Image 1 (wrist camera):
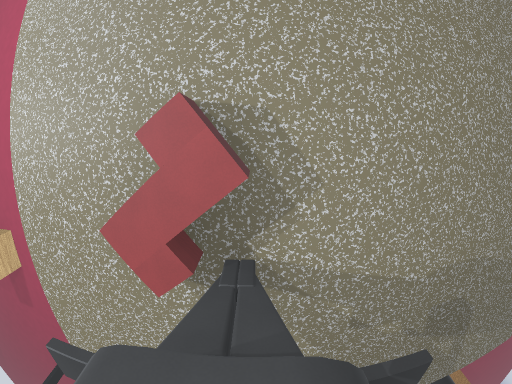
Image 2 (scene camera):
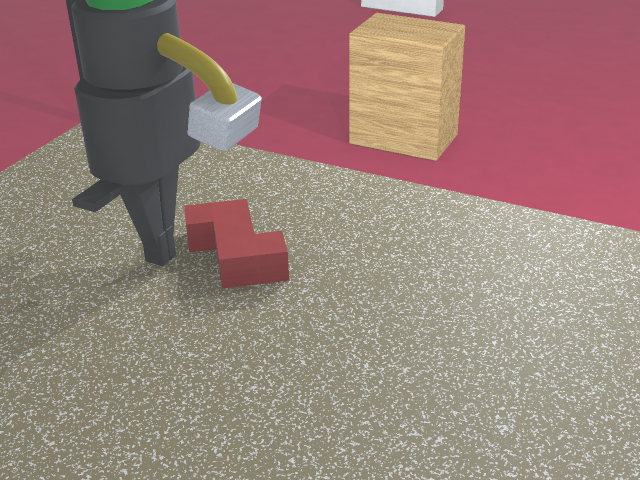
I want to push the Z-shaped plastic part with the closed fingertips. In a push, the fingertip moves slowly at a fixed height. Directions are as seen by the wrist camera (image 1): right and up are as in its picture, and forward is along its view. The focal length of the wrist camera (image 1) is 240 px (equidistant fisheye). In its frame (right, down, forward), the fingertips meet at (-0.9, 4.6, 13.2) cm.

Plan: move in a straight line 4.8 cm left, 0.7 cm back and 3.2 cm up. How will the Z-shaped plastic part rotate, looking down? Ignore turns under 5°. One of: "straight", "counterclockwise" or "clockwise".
clockwise
